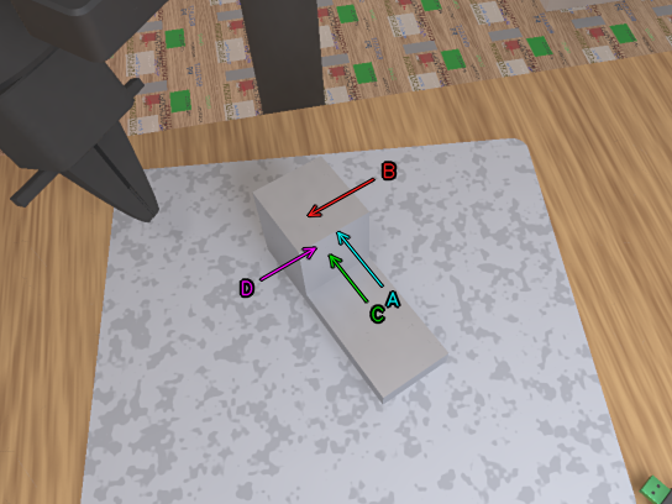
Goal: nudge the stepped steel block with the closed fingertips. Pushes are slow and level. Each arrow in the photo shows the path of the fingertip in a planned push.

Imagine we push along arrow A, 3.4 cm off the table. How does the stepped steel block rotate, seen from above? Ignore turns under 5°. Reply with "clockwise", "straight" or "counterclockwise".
counterclockwise
